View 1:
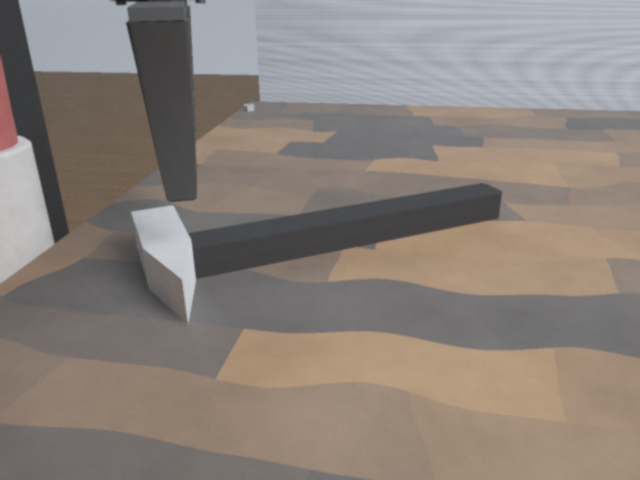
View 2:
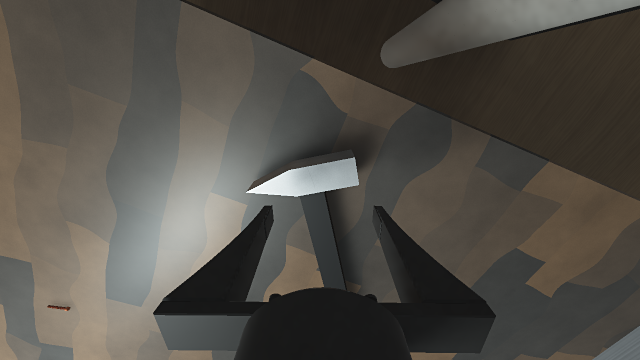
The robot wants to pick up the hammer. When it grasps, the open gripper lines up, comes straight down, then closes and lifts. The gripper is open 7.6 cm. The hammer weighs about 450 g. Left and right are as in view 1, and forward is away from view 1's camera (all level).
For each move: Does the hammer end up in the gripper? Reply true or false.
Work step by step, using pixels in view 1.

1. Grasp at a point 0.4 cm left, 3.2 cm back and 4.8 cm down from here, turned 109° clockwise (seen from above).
Open fingertips: [107, 272] and [240, 280]
Their height above the table: 0.8 cm
Way in: clear.
The fingers overlap it by 1.8 cm from their tips.
Width at the pads: 3.1 cm
Once gripped, the pads press on it about 10° from head-on.
Weight: about 450 g
Center of mass: [191, 249], 2.5 cm horizontally from the middle of where it's gripped
The pads can hold that.
Answer: true
